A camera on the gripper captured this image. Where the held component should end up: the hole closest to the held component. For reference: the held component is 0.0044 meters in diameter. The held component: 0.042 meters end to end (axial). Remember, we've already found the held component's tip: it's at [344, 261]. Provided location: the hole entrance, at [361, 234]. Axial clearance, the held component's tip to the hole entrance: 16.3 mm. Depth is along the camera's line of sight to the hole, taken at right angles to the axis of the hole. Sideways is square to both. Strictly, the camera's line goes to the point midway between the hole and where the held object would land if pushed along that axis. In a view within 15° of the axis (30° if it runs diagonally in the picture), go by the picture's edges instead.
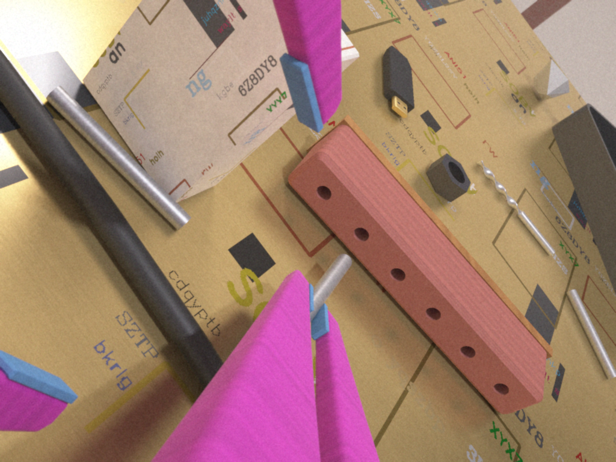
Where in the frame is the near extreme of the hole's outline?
[364, 228]

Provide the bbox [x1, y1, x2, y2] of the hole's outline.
[353, 227, 368, 241]

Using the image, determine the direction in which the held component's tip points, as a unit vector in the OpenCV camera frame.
[0.37, -0.39, 0.84]

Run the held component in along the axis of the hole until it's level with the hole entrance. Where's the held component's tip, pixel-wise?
[360, 231]

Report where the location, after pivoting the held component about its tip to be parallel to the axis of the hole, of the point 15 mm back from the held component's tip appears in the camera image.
[326, 292]

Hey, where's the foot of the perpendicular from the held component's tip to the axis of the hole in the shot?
[344, 264]

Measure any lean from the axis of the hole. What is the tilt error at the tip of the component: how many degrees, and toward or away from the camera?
6° away from the camera

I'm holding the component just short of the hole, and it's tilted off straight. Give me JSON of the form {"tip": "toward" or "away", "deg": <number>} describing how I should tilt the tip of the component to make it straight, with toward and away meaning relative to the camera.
{"tip": "toward", "deg": 6}

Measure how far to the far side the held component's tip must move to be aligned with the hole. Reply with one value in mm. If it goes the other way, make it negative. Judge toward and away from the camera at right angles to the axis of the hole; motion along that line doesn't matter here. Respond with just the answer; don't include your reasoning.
1

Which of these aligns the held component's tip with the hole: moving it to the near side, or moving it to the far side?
Far side

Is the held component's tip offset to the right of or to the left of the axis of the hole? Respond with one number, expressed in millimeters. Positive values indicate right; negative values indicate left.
-1

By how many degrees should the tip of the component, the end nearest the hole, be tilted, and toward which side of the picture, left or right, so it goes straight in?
4° to the left

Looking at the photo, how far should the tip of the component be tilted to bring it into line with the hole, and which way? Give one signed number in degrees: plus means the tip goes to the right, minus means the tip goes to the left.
-4°
